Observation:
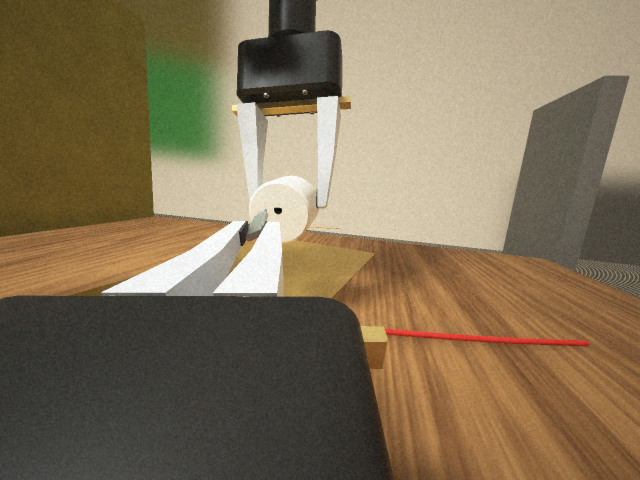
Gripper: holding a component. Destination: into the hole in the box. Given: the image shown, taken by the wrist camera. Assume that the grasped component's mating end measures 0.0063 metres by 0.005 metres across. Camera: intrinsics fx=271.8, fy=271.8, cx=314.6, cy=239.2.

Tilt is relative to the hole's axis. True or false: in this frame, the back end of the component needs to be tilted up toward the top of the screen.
True
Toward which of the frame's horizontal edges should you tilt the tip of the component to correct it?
Toward the bottom edge
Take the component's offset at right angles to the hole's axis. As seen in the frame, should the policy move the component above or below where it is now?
Below
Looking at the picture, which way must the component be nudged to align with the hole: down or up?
Down
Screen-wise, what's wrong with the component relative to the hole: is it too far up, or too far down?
It's too far up on the screen.
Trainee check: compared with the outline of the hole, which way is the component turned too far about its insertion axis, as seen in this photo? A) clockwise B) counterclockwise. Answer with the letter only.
B
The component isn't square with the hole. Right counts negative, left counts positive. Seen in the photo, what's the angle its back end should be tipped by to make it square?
15.7°
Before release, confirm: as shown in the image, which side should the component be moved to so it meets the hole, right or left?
Right
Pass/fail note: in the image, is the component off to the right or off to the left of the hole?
Off to the left
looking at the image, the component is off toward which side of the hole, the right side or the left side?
the left side
